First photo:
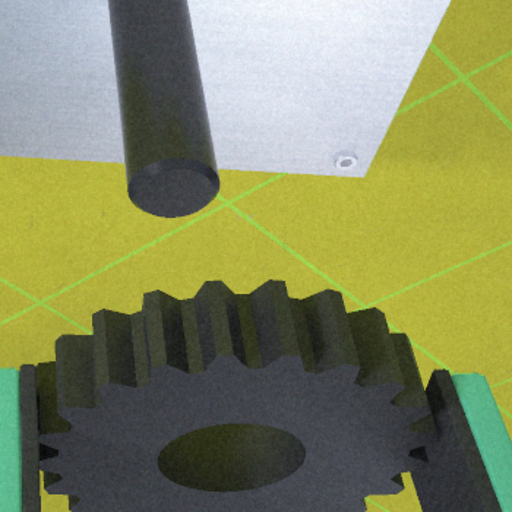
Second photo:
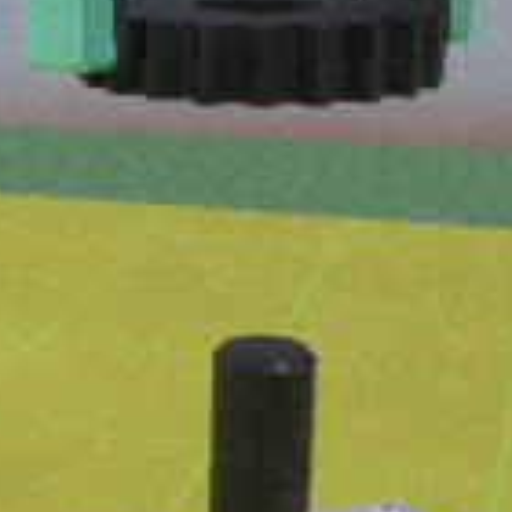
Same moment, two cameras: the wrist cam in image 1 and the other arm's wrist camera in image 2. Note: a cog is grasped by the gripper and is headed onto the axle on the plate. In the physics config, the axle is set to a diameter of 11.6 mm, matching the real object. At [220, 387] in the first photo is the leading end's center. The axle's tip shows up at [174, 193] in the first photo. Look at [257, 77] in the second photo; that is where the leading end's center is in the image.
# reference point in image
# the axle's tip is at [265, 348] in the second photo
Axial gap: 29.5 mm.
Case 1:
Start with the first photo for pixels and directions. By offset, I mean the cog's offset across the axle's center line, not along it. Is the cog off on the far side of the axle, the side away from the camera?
No
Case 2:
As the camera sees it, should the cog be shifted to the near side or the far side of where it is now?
the far side
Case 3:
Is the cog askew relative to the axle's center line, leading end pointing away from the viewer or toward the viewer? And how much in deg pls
0°
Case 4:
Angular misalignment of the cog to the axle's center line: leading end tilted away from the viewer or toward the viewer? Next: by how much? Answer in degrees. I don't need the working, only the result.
0°
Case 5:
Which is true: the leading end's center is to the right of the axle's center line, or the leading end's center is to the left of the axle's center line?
right
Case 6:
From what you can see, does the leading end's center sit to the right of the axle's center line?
yes
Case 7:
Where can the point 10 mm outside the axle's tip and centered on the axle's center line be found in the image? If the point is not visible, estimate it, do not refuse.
[183, 259]
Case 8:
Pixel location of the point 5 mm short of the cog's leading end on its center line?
[227, 432]
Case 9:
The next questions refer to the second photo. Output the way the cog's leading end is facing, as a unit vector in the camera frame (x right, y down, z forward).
[0.01, 0.96, 0.28]
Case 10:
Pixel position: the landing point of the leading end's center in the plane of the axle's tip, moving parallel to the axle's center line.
[248, 335]
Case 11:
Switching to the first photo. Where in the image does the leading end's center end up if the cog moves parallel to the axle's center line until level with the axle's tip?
[186, 170]
